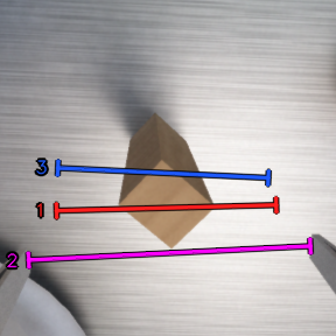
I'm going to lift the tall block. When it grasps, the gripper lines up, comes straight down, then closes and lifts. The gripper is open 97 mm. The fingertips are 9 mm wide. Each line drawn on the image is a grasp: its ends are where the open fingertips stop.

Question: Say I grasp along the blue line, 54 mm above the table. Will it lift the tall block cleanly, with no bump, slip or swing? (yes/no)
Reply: yes
